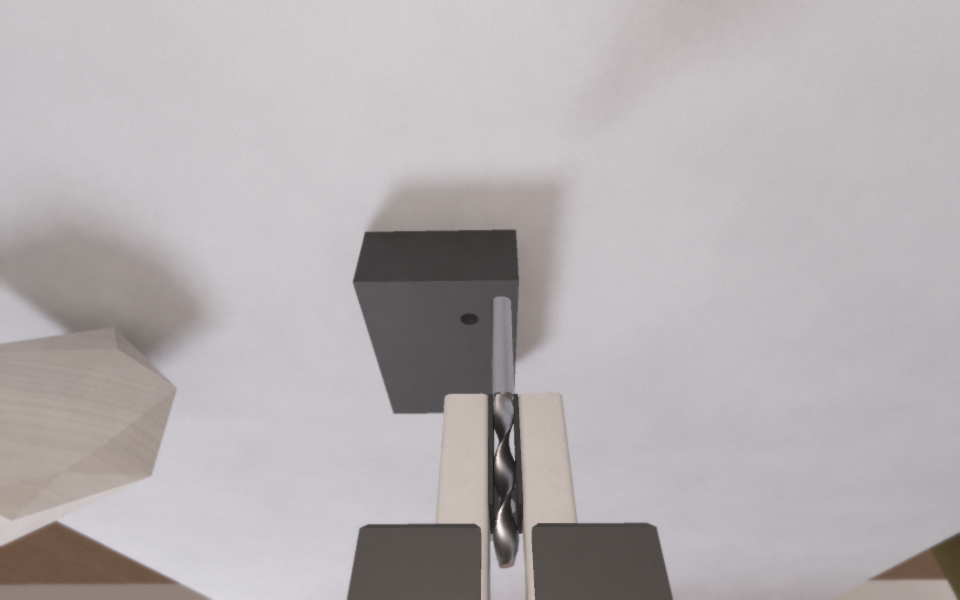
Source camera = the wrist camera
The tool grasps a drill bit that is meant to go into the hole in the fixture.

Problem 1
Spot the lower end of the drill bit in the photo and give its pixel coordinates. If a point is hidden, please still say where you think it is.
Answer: (501, 300)
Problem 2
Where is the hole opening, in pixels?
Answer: (469, 319)
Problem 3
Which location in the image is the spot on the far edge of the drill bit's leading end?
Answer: (500, 305)
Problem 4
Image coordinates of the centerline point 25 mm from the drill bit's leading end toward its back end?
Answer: (503, 395)
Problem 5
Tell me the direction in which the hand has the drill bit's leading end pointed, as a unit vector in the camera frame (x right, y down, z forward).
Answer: [0.01, -0.79, 0.61]
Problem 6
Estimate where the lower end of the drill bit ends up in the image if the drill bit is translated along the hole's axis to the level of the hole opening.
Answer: (500, 265)
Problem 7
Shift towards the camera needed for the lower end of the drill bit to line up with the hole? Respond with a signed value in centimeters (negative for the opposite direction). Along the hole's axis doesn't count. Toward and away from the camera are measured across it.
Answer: -2.16
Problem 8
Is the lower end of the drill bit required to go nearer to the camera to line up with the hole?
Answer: No
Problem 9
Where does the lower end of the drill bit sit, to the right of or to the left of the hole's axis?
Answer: Right
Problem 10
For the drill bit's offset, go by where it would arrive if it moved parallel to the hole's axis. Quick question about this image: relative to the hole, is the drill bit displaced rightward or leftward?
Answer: It's displaced rightward.
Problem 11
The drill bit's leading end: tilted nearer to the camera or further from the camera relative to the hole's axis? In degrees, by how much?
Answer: 4° nearer
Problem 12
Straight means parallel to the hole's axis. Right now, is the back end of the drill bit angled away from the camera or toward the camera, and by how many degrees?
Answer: Away from the camera, 4 degrees
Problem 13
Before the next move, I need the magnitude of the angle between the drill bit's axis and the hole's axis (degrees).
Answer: 4
